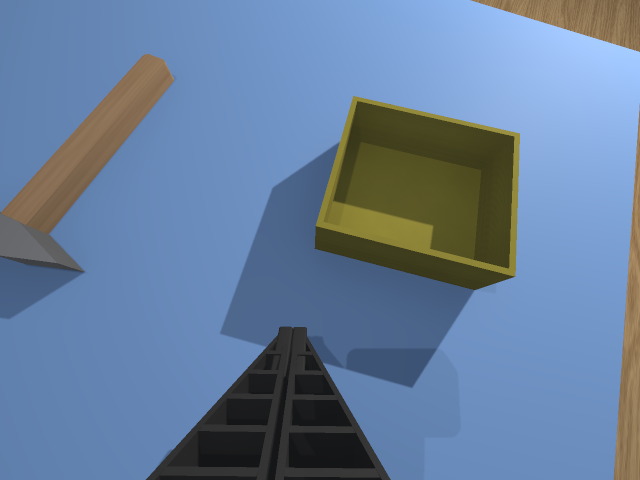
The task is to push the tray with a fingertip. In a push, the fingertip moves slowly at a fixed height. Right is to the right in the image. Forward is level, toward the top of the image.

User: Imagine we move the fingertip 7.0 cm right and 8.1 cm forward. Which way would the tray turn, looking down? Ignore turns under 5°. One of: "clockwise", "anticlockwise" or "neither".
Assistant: neither
